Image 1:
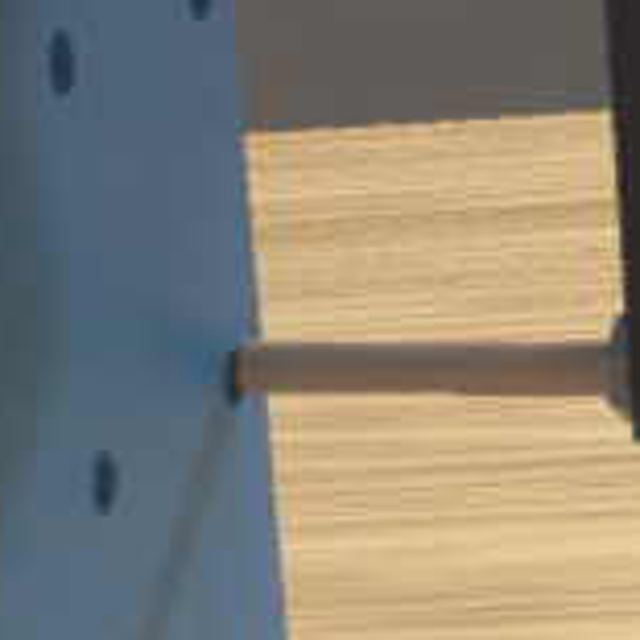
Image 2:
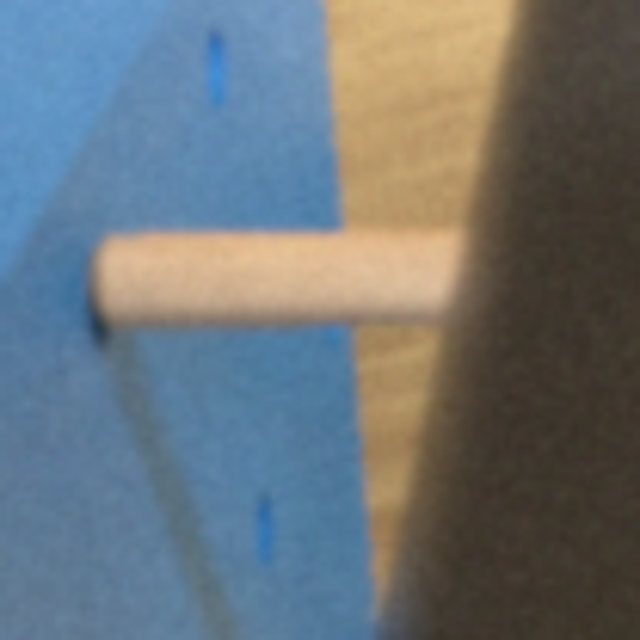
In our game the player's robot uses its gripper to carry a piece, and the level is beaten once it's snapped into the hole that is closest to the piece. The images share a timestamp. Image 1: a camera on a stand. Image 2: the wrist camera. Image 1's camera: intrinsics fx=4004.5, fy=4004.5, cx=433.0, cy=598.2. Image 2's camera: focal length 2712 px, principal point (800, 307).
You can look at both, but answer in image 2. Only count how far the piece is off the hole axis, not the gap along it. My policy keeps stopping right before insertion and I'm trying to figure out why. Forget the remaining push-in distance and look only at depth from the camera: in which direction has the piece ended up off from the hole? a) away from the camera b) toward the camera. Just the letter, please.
b
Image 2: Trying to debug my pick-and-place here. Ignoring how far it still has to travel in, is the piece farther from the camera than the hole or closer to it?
Closer
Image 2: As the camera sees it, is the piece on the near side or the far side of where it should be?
the near side
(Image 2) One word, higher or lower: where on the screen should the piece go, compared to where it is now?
lower
